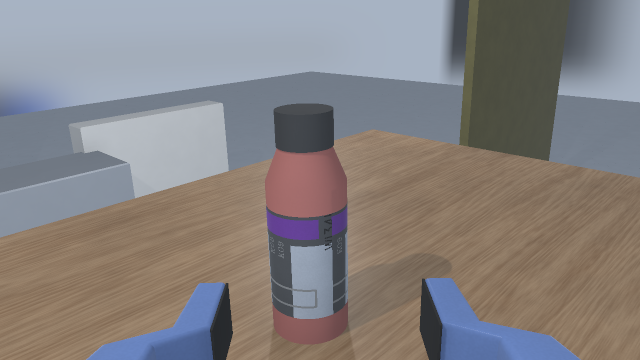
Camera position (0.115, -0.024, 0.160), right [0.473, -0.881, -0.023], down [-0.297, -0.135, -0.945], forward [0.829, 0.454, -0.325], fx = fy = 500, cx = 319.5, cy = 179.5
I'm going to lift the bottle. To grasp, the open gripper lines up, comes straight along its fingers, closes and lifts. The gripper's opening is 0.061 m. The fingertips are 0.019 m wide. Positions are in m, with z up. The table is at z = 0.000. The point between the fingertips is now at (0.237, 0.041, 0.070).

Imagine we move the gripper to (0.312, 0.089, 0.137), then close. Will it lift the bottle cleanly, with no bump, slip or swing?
No.
